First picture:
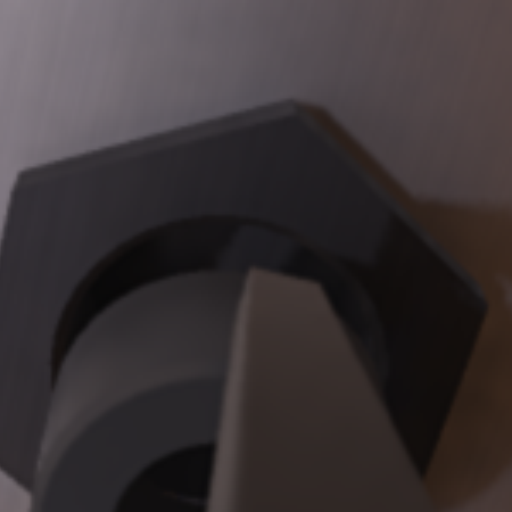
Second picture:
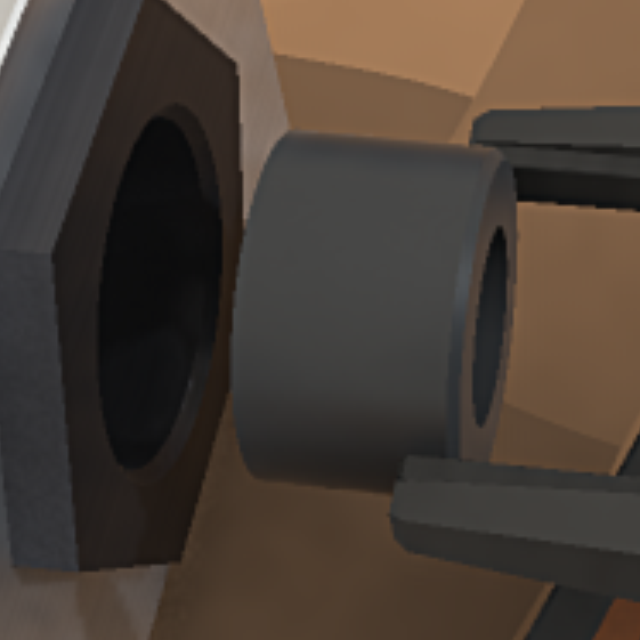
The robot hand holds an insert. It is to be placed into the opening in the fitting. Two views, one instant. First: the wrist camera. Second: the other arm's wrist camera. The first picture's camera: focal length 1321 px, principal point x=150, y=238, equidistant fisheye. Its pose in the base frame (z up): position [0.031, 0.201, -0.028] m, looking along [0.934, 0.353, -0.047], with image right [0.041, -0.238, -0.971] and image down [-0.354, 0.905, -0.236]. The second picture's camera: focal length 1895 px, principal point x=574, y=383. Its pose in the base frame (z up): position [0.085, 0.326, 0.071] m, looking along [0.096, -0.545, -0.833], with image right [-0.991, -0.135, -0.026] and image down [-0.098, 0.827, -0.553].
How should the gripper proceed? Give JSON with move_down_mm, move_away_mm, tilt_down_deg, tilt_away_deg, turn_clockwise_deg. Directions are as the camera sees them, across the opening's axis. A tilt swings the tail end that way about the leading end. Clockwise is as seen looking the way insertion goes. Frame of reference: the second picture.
{"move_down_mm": 0.1, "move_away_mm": 0.1, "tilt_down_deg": 0, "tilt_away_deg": 0, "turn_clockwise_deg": 0}
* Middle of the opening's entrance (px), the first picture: x=218, y=374
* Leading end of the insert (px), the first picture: x=217, y=425
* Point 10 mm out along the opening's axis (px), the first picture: x=219, y=432
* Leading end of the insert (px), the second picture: x=282, y=305
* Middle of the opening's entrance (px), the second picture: x=165, y=295
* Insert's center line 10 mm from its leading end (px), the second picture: x=416, y=319
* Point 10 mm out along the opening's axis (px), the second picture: x=297, y=308
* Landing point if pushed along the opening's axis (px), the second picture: x=165, y=294
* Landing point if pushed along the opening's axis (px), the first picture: x=217, y=374
